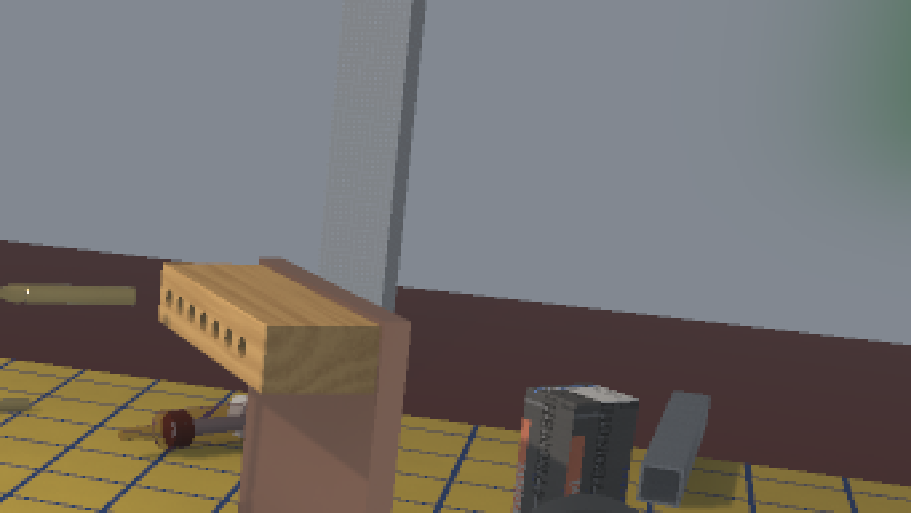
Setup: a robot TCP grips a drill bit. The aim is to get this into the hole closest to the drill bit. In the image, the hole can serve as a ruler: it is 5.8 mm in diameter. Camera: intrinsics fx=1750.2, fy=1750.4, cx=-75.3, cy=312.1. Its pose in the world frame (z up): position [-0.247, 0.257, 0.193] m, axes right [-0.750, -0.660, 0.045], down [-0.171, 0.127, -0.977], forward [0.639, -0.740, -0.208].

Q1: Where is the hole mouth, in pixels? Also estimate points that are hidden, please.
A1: [169, 299]
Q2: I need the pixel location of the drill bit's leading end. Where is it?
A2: [134, 296]
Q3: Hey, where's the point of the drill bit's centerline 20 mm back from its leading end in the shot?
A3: [68, 294]
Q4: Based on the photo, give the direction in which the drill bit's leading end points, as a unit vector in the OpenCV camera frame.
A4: [0.99, 0.02, 0.13]
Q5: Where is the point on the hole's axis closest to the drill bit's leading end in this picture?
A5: [135, 298]
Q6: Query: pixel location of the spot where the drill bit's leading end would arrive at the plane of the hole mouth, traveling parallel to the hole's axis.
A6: [168, 296]
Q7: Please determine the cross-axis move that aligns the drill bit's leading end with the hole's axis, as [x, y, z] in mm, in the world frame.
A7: [-1.1, 0.8, -0.6]
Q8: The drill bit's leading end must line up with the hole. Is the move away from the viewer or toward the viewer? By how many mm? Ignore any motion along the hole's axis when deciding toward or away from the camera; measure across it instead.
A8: Hard to tell from this view: somewhere between 5.0 mm toward and 6.0 mm away. I'd look again from closer, or from another side.
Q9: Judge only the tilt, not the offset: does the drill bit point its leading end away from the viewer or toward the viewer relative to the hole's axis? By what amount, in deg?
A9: 3° toward
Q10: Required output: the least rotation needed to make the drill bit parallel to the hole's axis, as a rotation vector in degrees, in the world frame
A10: [0, 0, 3]
